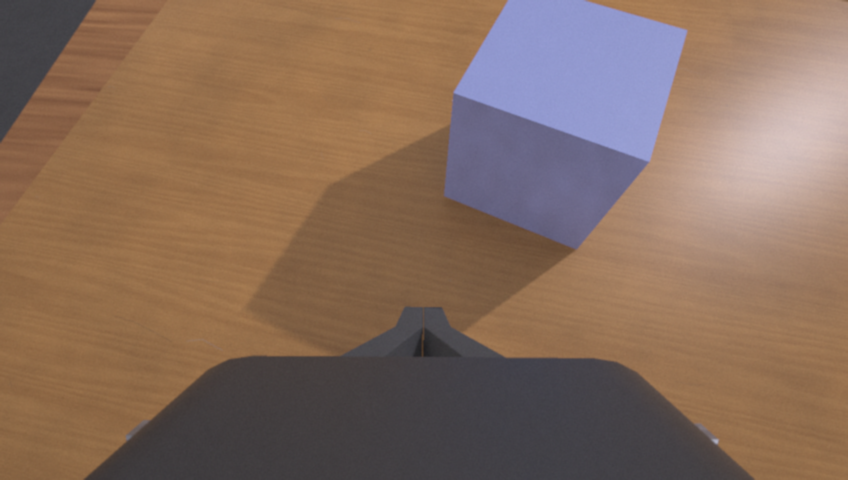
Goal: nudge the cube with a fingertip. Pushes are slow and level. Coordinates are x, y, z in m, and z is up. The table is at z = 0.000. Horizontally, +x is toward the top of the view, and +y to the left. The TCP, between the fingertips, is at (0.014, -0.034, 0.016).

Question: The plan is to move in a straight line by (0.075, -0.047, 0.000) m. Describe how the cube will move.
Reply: It slides along with almost no turn.

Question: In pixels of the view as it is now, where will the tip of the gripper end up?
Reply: (528, 163)

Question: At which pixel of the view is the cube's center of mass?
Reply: (549, 123)

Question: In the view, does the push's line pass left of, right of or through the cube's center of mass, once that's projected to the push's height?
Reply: Through it

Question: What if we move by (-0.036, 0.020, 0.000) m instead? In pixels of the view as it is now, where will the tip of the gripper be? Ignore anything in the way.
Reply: (363, 437)

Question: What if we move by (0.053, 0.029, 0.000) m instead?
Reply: (355, 206)
